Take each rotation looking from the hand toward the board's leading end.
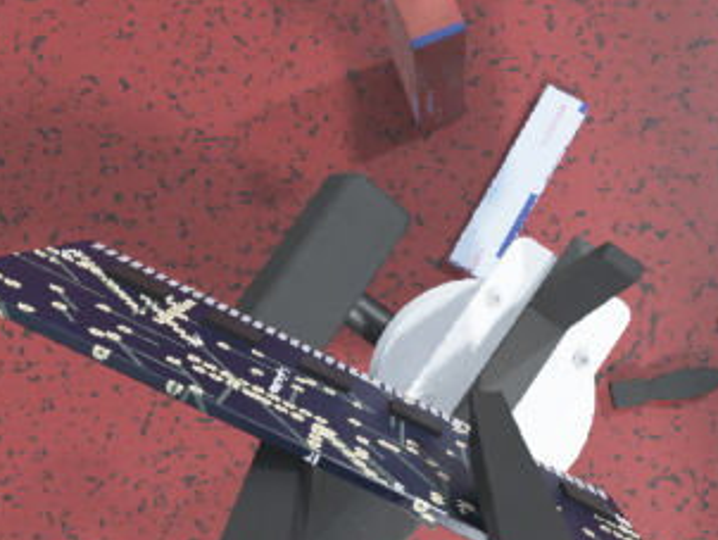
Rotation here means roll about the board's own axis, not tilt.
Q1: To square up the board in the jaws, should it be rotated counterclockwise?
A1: yes

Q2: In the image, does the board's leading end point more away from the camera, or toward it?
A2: away
